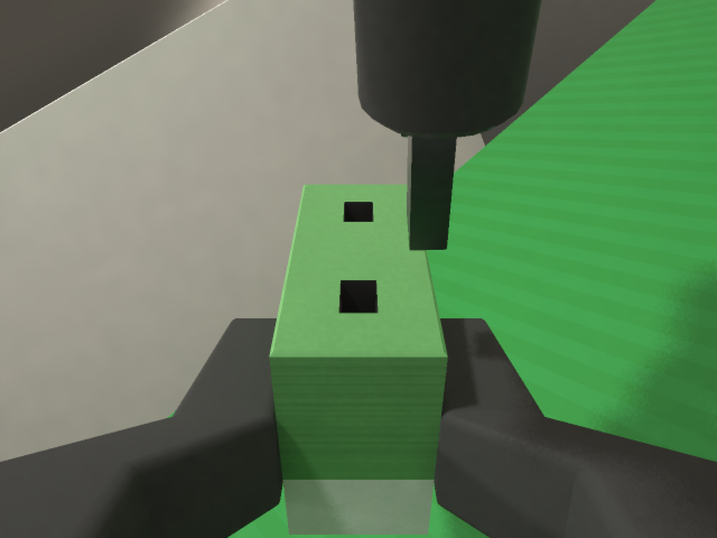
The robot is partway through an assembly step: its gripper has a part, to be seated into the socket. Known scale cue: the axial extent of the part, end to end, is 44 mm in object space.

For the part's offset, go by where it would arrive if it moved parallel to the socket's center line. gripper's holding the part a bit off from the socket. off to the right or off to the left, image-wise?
to the right

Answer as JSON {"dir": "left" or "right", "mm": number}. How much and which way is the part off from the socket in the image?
{"dir": "right", "mm": 7.6}

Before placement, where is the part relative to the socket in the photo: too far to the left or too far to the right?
It's too far to the right.

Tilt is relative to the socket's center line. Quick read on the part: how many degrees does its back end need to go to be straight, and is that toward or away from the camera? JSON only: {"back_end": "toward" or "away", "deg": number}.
{"back_end": "away", "deg": 14}

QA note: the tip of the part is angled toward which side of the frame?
Right

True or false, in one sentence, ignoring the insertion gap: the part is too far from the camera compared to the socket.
True, it is too far from the camera.

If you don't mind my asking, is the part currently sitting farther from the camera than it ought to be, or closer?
farther
